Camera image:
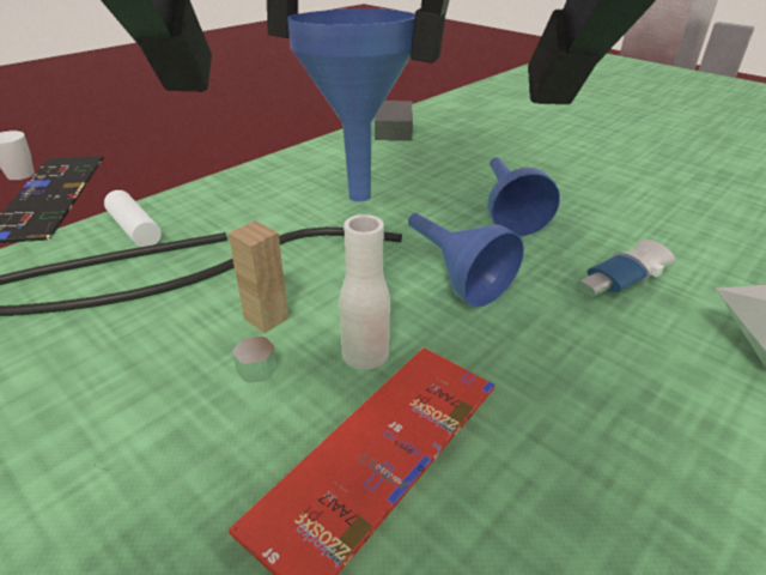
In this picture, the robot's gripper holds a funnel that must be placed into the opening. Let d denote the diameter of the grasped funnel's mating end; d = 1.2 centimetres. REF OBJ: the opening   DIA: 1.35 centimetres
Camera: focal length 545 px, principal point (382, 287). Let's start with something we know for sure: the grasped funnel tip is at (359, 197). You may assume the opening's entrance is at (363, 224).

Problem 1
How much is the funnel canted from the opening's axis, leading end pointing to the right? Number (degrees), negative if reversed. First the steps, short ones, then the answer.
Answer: Leading end at (359, 197)
50 mm back along its center line: (355, 77)
If it were straight, that would be at (358, 79)
The difference has a component of 2.7 px to the left
At about 2.59 px/mm, that's 2.7 / 2.59 = 1.0 mm
Its rear end leans asin(1.0 / 50) = 1° that way, so its leading end points to the right
Final answer: +1
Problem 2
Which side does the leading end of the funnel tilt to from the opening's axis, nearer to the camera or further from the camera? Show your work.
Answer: If it were straight, the funnel would be seen about 63° from end-on
It's seen about 67° from end-on
Its rear end leans 67 - 63 = 4° further from the camera, so its leading end points nearer to the camera
Final answer: nearer
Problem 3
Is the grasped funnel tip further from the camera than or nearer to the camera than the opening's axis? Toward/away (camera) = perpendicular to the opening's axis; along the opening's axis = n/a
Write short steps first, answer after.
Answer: Leading end at (359, 197), opening at (363, 224)
Gap along the axis ≈ 10.2 mm
Pushed straight in, it lands at (360, 217)
Its miss has a component of 6.5 px further from the camera
Scale that way ≈ 1.12 px/mm
Offset = 6.5 / 1.12 = 5.8 mm
Final answer: further
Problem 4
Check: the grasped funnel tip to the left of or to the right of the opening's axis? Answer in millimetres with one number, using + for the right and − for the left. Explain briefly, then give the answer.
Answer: Leading end at (359, 197), opening at (363, 224)
Gap along the axis ≈ 10.2 mm
Pushed straight in, it lands at (360, 217)
Its miss has a component of 3.5 px to the left
Scale that way ≈ 2.25 px/mm
Offset = 3.5 / 2.25 = 1.6 mm
Final answer: -1.6
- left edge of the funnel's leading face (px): (349, 197)
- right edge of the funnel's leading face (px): (370, 197)
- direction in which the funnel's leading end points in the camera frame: [0.01, 0.84, 0.54]
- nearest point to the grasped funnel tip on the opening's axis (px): (363, 203)
